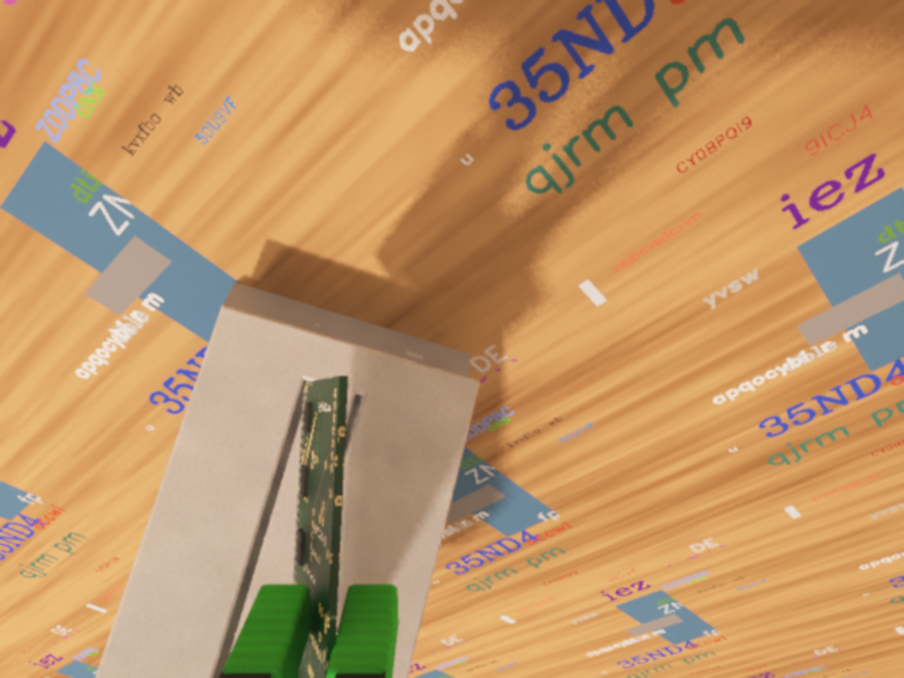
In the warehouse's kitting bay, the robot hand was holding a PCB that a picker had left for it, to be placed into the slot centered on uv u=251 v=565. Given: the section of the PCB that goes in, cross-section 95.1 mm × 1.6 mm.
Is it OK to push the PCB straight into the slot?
No. Swing the PCB's back end 5.8° to the left, pivoting on its leading end. Turn it 13.6° clockwise, as seen from its back end. Move the PCB 10.3 mm to the left and 2.5 mm toward the top of the picture. Then slide it straight in.
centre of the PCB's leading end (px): [295, 584]
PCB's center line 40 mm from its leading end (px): [327, 651]
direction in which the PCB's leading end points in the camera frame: [-0.38, 0.10, 0.92]
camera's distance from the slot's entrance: 16.4 cm
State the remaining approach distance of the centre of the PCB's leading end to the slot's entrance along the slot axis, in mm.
Unclear when looking along the axis: roughly 6 to 23 mm. A look from the side would help.
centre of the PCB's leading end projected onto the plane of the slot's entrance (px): [294, 572]
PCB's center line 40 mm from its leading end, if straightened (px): [303, 650]
